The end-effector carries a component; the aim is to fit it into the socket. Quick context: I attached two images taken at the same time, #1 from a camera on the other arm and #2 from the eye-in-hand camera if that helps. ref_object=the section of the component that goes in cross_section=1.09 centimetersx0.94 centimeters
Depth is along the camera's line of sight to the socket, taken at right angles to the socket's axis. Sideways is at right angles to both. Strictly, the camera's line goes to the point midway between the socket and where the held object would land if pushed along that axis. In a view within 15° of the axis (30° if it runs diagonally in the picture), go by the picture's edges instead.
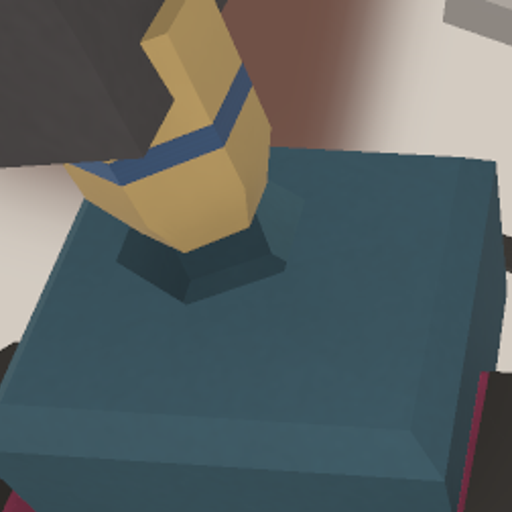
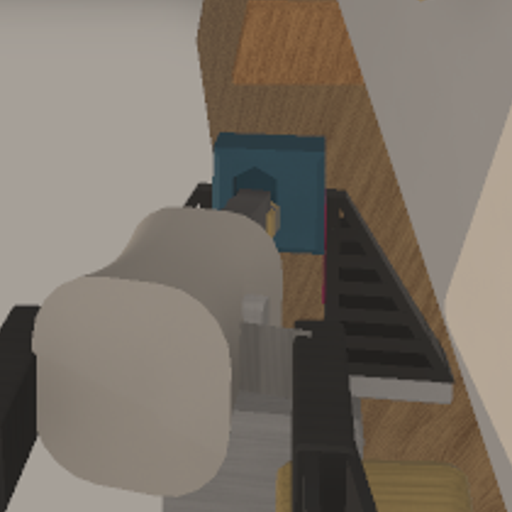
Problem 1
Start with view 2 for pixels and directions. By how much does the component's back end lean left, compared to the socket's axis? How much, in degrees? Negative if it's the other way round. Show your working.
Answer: Leading end at [262, 212]
50 mm back along its center line: [206, 284]
If it were straight, that would be at [244, 311]
The difference has a component of 42.5 px left
At about 5.39 px/mm, that's 42.5 / 5.39 = 7.9 mm
Its back end leans asin(7.9 / 50) = 9° that way, so its leading end points right
Answer: 9
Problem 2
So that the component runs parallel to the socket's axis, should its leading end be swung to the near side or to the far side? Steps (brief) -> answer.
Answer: Leading end at [262, 212]
50 mm back along its center line: [206, 284]
If it were straight, that would be at [244, 311]
The difference has a component of 16.2 px to the near side
At about 5.07 px/mm, that's 16.2 / 5.07 = 3.2 mm
Its back end leans asin(3.2 / 50) = 4° that way, so its leading end points to the far side
Answer: near side
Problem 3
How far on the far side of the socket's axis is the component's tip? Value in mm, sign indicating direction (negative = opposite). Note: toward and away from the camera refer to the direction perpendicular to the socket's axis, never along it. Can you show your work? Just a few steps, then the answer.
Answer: View 2: leading end at [262, 212], socket at [254, 190]
View 1: leading end at [204, 208], socket at [212, 230]
Let g be the gap along the axis, d the offset away from view 2's camera, and s the offset to the right in view 2
s ≈ 2.8 mm
In view 2 it looks 4.6 mm out along the axis: 0.34 g + 0.94 d - 0.02 s = 4.6
In view 1 it looks 1.3 mm out along the axis: 0.74 g - 0.5 d - 0.45 s = 1.3
Solving: g = 5.5 mm, d = 3.0 mm
Answer: 3.0
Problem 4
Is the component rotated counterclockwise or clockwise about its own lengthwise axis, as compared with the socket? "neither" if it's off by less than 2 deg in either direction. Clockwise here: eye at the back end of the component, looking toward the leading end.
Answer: neither
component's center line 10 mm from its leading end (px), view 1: [116, 47]
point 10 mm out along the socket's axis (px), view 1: [154, 101]
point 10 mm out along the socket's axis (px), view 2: [251, 205]
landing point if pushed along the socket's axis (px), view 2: [263, 204]
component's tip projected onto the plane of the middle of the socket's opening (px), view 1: [233, 271]
